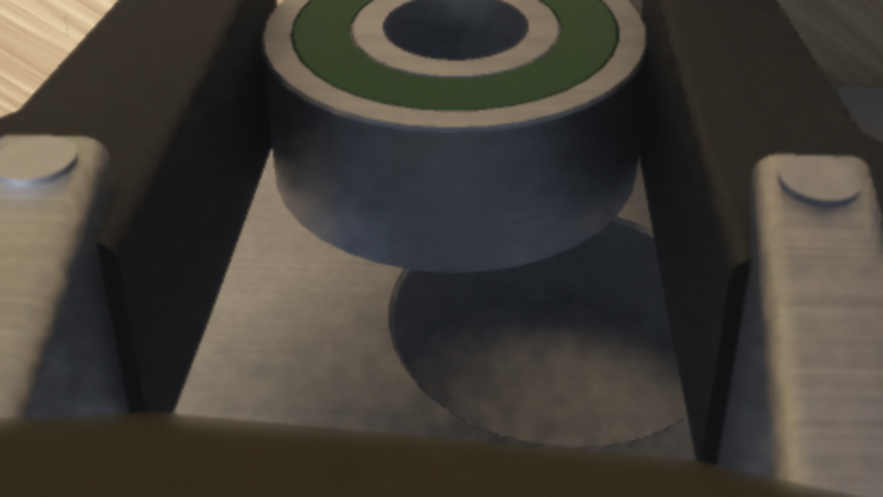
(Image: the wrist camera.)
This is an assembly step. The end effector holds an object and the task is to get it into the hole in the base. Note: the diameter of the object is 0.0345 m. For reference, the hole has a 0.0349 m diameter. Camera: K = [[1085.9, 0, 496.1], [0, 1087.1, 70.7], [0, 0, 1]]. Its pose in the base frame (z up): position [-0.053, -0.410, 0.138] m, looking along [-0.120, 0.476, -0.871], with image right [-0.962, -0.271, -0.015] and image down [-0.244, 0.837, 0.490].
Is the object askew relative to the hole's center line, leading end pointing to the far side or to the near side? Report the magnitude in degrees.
Far side, 0.4°
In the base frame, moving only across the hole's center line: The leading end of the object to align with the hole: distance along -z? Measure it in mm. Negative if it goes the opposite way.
-0.9
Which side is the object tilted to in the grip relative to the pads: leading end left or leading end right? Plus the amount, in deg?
Right, 0.4°
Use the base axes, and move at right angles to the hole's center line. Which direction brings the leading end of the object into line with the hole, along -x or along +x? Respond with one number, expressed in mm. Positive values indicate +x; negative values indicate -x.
-10.8
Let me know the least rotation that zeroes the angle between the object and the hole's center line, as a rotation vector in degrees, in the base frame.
[0, 0, -1]
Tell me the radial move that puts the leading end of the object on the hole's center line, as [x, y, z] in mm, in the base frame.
[-10.8, -2.7, 0.9]
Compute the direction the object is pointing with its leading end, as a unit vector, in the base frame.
[-0.26, 0.97, -0.01]
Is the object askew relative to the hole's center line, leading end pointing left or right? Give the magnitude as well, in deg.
Right, 1.0°
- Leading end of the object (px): (456, 154)
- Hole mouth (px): (561, 310)
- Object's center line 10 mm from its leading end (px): (456, 64)
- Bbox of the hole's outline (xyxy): [393, 209, 731, 442]
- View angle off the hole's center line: 48.4°
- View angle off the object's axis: 55.8°
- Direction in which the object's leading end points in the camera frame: [-0.01, 0.87, 0.50]
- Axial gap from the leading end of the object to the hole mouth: 18.3 mm
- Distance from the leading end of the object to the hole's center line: 11.2 mm
